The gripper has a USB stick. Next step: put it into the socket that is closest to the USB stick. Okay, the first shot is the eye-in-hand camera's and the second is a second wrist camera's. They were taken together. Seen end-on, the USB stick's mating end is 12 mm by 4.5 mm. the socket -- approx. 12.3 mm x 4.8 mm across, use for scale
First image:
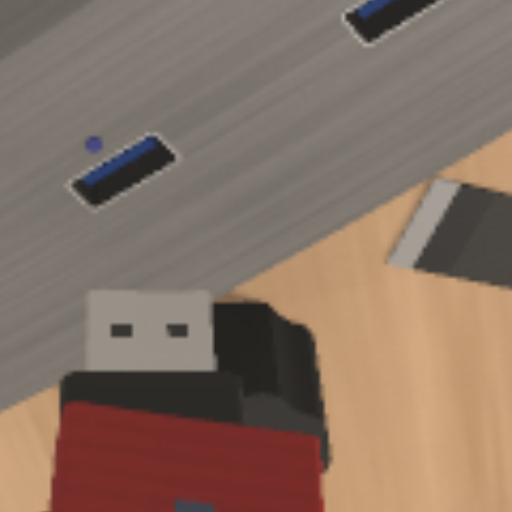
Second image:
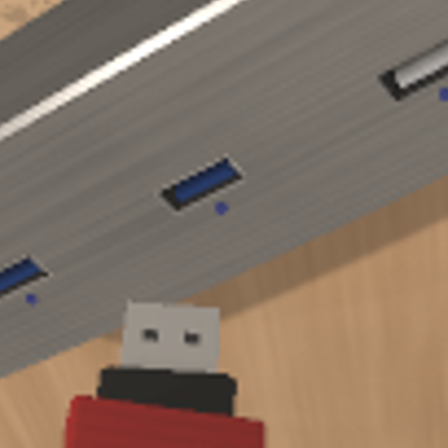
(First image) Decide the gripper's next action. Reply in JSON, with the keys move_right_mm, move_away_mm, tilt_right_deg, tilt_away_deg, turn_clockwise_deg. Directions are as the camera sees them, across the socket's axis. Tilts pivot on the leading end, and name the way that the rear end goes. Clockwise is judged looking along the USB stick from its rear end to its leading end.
{"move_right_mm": -2.5, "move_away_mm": 2.1, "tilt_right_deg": 0, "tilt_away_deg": 0, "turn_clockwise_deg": -39}

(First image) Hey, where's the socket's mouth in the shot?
(123, 171)

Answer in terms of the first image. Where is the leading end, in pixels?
(148, 305)

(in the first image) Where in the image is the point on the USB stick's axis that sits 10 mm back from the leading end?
(150, 380)

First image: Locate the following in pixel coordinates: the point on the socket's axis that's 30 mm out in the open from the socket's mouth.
(124, 370)

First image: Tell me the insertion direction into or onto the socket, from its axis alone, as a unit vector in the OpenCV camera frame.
[-0.05, -0.50, 0.86]

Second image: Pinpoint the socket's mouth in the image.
(200, 185)

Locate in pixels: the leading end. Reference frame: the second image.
(173, 314)

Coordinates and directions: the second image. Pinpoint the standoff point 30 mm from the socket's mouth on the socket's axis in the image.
(190, 346)

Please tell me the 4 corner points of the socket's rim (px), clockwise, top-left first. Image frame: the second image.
(156, 192), (226, 157), (245, 178), (176, 212)

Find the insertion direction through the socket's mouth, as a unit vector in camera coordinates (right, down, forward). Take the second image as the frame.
[0.05, -0.56, 0.83]

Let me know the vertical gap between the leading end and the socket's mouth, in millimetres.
23.1 mm

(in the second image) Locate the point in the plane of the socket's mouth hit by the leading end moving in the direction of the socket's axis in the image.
(183, 195)

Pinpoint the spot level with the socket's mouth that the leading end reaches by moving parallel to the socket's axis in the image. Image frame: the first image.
(145, 157)

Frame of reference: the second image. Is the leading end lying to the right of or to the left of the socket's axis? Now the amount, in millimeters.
Left, 2.4 mm

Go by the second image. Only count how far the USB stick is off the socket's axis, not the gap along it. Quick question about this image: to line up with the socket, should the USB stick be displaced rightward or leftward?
It should be displaced rightward.
